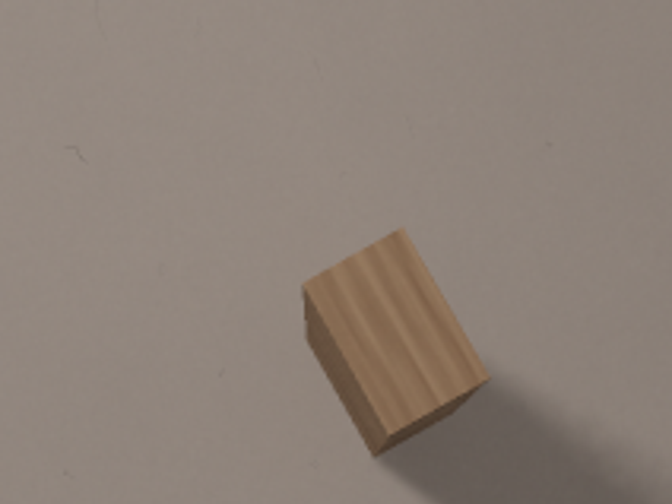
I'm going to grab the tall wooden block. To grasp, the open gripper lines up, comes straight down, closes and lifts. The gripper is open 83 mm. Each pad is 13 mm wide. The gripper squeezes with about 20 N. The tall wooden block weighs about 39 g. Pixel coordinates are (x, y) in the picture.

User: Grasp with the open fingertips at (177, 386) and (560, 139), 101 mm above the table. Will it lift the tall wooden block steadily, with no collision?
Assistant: No.
